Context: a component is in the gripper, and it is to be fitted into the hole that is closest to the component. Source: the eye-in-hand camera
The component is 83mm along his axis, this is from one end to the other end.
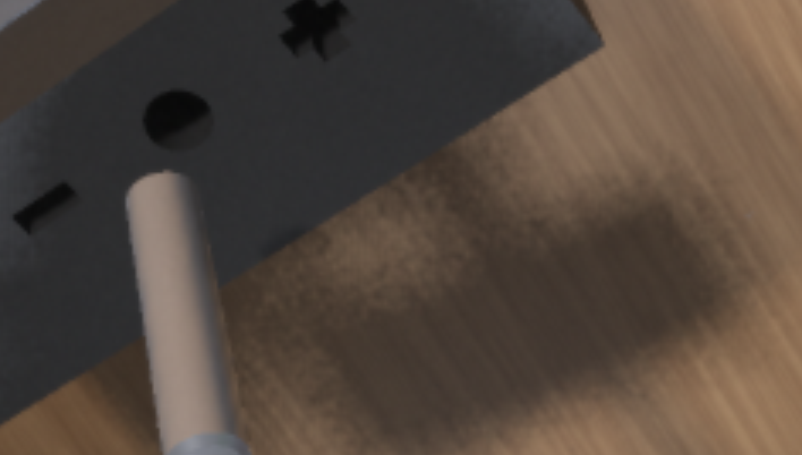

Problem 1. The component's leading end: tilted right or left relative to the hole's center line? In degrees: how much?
left, 10 degrees
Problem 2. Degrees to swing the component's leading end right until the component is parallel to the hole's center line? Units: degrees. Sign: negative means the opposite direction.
10
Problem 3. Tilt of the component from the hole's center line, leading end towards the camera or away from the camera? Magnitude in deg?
towards, 12 degrees
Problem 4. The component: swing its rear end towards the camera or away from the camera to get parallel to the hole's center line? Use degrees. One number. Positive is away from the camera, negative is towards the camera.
-12
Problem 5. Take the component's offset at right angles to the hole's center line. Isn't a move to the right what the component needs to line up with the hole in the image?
Yes
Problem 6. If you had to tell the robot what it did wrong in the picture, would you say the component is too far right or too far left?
I'd say it's too far left.
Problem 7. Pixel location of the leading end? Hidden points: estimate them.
(161, 194)
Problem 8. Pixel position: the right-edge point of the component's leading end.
(191, 192)
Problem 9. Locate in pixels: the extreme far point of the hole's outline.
(176, 151)
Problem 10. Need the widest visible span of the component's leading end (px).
59 px
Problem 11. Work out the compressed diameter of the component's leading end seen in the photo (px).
42 px
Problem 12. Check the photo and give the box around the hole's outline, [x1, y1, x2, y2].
[143, 90, 213, 151]
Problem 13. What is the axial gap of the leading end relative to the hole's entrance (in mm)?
17.4 mm
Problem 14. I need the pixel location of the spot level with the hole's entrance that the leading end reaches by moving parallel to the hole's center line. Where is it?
(166, 117)
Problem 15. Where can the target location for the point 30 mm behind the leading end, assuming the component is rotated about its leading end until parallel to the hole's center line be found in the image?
(151, 359)
